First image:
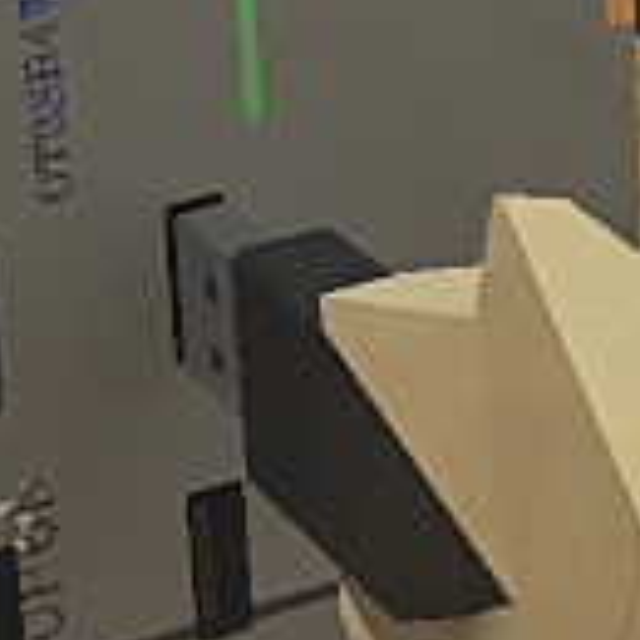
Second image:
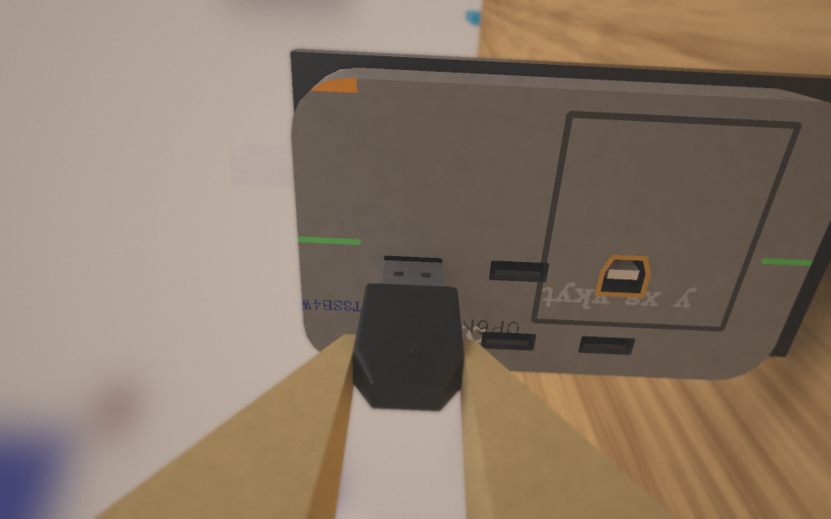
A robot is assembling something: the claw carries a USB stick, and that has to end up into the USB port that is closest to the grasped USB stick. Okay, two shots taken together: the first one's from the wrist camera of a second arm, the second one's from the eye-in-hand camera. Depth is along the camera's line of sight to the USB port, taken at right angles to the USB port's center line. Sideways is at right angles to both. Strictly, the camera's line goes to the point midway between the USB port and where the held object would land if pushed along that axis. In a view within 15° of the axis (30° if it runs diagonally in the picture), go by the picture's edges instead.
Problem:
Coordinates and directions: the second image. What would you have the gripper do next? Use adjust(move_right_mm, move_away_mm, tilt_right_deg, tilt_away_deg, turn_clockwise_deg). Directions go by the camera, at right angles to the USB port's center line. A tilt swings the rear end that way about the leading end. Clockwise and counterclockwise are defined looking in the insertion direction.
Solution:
adjust(0.0, -0.1, 0, 0, 0)
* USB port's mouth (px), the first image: (199, 278)
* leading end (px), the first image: (207, 286)
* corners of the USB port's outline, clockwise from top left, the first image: (163, 206), (223, 191), (234, 349), (175, 365)
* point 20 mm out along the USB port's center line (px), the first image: (335, 392)
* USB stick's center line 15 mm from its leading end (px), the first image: (308, 370)
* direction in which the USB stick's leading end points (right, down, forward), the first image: [-0.36, -0.18, 0.91]
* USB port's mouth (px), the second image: (412, 266)
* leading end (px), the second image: (412, 270)
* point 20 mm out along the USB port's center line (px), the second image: (410, 321)
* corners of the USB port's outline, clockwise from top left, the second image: (384, 255), (442, 258), (441, 277), (383, 275)
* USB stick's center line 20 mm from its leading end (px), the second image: (409, 326)
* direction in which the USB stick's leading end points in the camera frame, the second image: [0.01, -0.45, 0.89]
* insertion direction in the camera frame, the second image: [0.01, -0.45, 0.89]
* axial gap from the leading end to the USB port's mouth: 1 mm
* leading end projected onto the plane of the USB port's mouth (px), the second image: (412, 267)
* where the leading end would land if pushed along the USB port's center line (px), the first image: (198, 278)
